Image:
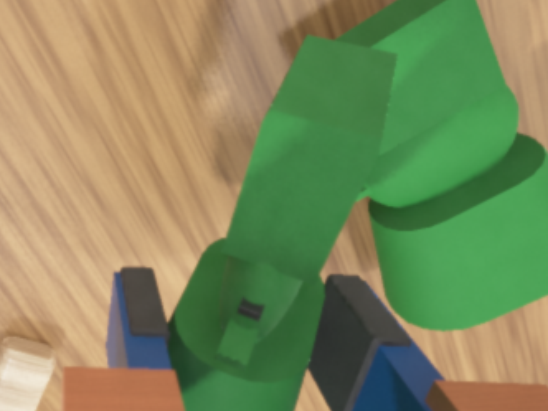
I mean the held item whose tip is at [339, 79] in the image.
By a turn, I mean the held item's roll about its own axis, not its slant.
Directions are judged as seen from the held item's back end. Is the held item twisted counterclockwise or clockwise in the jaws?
Counterclockwise
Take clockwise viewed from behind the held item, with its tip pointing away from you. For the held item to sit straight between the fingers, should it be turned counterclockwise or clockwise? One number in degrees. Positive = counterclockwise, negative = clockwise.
-27
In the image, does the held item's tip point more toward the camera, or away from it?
Toward
